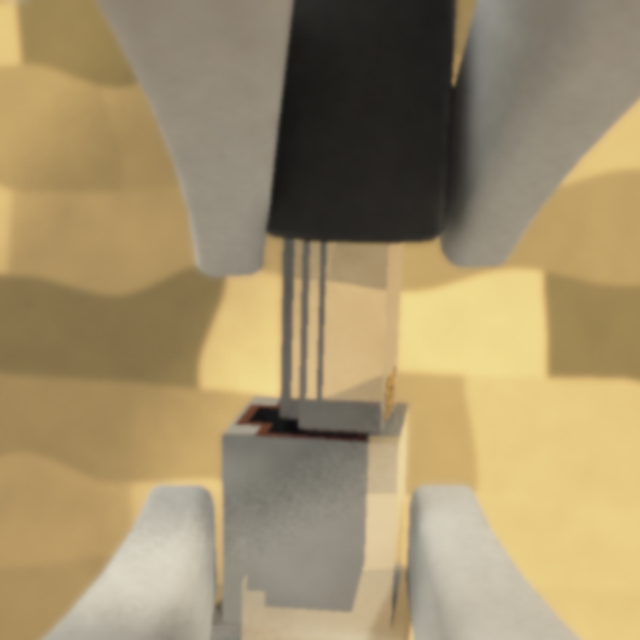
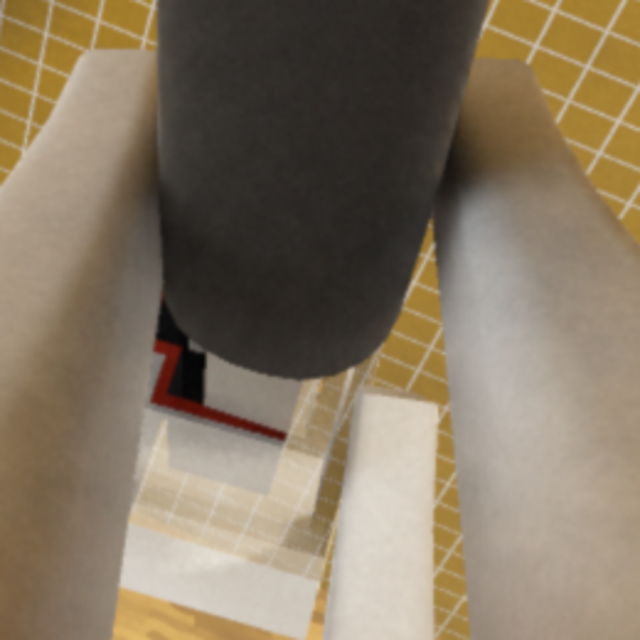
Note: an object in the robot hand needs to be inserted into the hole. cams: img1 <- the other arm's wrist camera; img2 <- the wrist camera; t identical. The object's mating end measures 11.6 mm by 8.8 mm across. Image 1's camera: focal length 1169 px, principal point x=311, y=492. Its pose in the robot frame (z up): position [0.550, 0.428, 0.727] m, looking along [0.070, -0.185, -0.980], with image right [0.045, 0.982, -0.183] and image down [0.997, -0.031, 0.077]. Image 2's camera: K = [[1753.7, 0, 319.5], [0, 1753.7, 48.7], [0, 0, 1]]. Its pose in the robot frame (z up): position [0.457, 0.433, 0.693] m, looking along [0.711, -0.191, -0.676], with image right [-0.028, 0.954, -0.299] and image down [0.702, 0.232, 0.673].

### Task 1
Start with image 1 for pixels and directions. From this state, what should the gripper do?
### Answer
Roll the object 2 deg counterclockwise, as seen from its rear end. Move the object 2.4 mm left and 1.0 mm away from the camera. Then guide it straight in.
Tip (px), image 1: x=349, y=418
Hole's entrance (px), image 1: x=321, y=418
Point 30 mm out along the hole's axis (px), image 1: x=328, y=40
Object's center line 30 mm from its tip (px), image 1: x=362, y=37
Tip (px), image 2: x=283, y=342
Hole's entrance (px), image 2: x=248, y=322
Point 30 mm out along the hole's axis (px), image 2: x=263, y=96
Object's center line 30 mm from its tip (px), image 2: x=314, y=107
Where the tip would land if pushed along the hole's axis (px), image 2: x=282, y=343
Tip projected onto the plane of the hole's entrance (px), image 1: x=349, y=421
